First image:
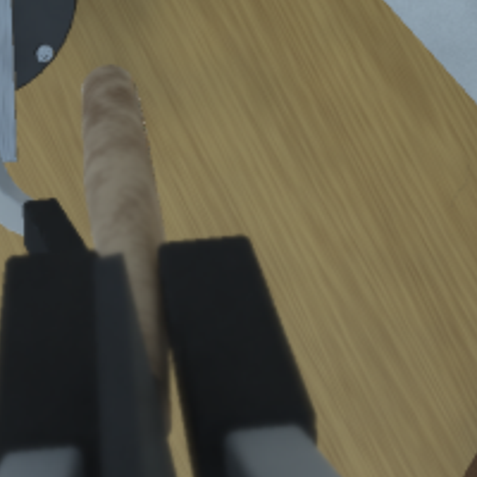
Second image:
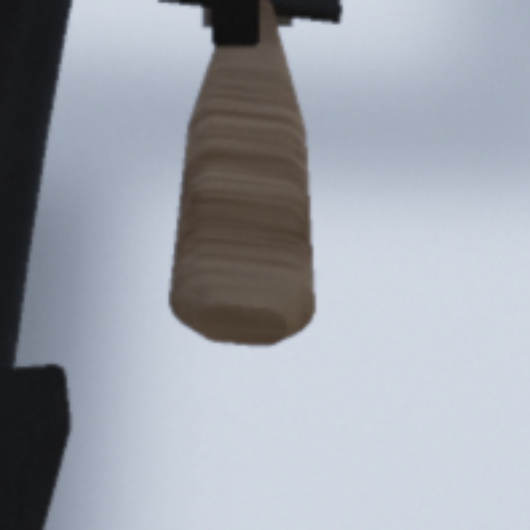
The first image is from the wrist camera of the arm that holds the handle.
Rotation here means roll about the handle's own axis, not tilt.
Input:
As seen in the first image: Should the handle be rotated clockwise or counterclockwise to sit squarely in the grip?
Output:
Clockwise
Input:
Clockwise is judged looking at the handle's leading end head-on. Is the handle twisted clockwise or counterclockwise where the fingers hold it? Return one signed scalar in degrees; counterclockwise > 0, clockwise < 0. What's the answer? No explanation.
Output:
-9
